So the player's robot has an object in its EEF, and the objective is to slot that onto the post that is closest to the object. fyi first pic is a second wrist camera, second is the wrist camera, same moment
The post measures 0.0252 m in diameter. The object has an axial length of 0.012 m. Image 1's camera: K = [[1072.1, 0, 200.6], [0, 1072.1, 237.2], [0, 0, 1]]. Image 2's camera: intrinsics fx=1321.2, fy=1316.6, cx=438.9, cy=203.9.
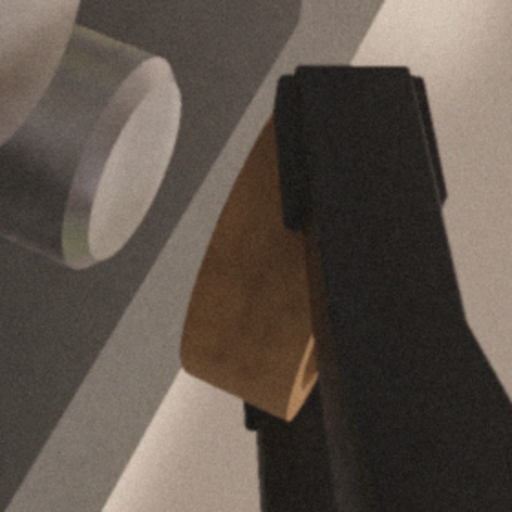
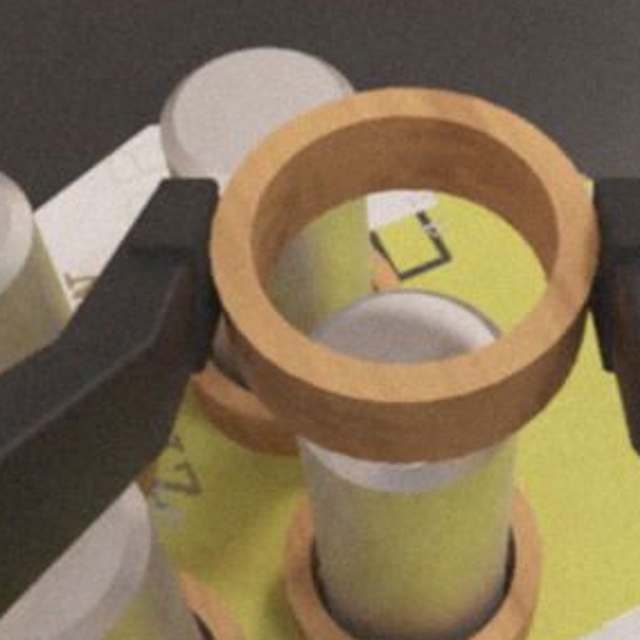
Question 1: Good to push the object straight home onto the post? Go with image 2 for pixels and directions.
Yes. It's lined up and straight, so push it straight on.
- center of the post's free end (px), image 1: (136, 171)
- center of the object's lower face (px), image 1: (253, 223)
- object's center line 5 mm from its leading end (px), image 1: (295, 241)
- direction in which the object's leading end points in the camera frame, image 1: [-0.89, -0.39, 0.22]
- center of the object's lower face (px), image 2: (407, 302)
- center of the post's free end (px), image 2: (406, 376)
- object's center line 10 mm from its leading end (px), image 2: (405, 244)
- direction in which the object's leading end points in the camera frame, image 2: [0.00, 0.60, 0.80]
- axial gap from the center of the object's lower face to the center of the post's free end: 14.2 mm
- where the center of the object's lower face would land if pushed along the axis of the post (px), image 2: (409, 375)
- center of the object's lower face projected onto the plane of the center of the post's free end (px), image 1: (137, 173)
